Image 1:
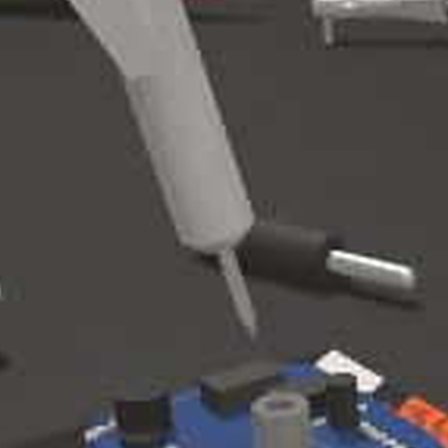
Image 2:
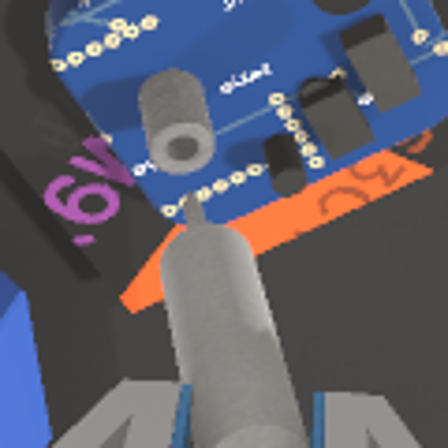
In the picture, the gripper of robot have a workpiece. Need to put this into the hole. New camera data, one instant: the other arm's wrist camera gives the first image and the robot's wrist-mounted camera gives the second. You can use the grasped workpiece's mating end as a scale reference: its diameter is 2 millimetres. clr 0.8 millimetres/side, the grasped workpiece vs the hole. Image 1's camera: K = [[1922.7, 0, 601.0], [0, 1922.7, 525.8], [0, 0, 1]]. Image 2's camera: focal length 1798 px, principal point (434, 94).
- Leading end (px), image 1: (254, 336)
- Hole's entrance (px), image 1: (279, 403)
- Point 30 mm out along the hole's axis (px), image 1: (261, 181)
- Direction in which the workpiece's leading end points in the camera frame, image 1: [0.20, 0.82, 0.54]
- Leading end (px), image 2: (189, 192)
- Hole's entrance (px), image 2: (182, 150)
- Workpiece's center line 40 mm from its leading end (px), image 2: (242, 407)
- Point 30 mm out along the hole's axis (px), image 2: (223, 341)
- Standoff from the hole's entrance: 10.1 mm
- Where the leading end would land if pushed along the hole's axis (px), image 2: (176, 133)
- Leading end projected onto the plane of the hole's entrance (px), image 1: (260, 407)
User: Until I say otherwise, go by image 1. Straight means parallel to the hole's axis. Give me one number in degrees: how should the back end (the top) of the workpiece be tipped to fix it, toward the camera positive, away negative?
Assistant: -1.7°
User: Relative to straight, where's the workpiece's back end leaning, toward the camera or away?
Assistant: It's leaning toward the camera.
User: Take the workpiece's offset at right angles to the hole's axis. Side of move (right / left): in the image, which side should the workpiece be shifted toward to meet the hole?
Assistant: Right
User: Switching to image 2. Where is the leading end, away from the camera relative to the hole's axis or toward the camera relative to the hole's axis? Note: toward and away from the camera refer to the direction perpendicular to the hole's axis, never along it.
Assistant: Toward
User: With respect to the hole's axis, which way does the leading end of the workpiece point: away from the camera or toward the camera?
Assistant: Away
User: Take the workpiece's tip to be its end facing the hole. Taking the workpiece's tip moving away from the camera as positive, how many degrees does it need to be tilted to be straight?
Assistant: -12.7°
